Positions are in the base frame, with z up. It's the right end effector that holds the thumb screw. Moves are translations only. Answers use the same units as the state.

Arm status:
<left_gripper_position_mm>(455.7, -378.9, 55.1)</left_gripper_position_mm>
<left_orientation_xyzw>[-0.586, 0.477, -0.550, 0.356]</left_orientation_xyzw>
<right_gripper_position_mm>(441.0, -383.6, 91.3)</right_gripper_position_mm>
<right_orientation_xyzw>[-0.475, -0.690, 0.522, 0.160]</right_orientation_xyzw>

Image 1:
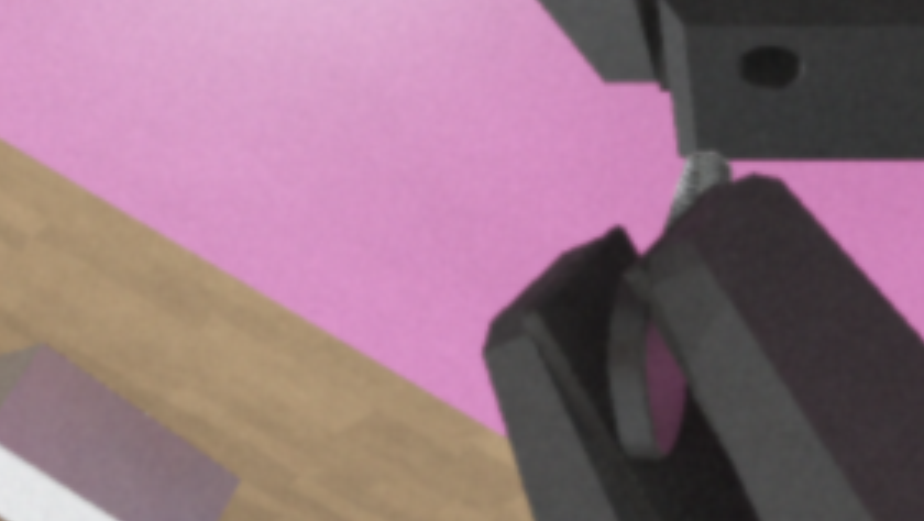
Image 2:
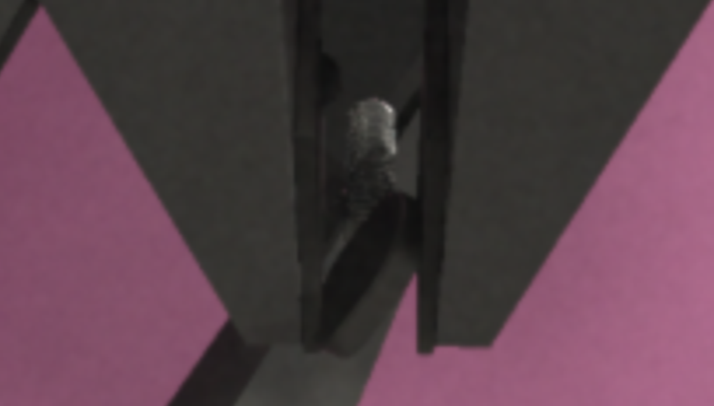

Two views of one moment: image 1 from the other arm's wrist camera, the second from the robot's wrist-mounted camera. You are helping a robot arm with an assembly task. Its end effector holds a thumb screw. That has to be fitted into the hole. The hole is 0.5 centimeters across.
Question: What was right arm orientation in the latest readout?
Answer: [-0.475, -0.690, 0.522, 0.160]

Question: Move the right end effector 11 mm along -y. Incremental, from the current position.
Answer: (0.0, -11.0, 0.0)
